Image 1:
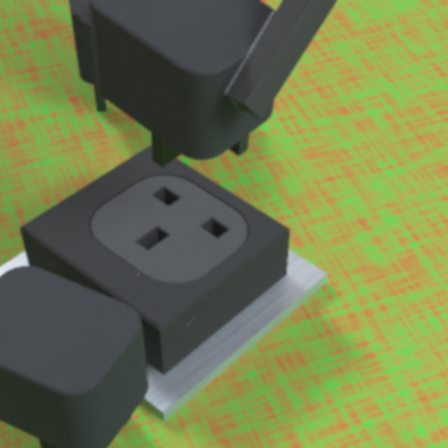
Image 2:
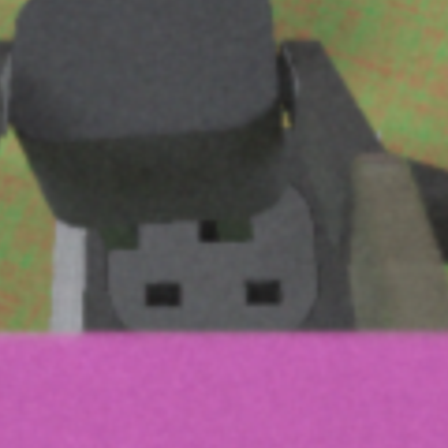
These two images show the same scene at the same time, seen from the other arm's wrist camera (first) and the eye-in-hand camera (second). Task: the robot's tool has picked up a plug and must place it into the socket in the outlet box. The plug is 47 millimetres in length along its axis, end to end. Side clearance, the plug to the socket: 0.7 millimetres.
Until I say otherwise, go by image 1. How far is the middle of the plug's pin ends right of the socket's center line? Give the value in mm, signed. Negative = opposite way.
6.2

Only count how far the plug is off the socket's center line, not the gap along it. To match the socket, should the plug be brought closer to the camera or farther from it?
Farther

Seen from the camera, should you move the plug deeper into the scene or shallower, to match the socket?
Deeper

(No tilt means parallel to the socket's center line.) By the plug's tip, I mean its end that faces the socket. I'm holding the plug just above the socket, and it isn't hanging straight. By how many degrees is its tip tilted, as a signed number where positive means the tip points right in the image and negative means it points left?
-2°

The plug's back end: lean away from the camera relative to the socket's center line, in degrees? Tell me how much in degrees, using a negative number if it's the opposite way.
-7

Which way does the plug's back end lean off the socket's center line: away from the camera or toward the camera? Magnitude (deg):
toward, 7 deg
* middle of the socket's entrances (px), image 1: [169, 226]
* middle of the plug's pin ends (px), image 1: [185, 145]
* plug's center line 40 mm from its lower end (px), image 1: [185, 32]
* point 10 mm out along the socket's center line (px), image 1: [167, 202]
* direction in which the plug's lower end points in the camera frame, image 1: [-0.09, 0.55, 0.83]
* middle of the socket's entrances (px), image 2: [211, 252]
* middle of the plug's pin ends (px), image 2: [179, 195]
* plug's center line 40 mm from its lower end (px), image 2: [146, 76]
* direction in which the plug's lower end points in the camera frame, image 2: [0.16, 0.59, 0.79]
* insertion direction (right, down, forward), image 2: [0.06, 0.55, 0.84]
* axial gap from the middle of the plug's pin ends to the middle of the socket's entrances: 34.2 mm
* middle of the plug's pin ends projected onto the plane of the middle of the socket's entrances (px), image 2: [184, 265]
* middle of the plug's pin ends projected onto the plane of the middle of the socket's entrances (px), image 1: [189, 230]

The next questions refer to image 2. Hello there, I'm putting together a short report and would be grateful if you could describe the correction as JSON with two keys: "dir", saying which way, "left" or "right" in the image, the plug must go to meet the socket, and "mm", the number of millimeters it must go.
{"dir": "right", "mm": 6.1}
